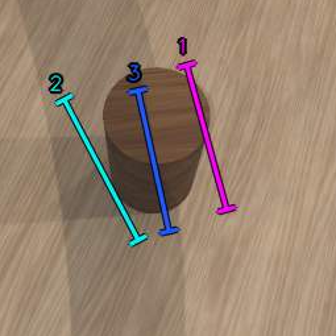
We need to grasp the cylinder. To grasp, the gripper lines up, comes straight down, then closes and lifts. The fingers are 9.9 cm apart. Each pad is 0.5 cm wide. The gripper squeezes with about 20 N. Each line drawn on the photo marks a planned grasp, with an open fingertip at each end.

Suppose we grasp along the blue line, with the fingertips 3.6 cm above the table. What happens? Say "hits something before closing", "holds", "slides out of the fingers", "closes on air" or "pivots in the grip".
holds
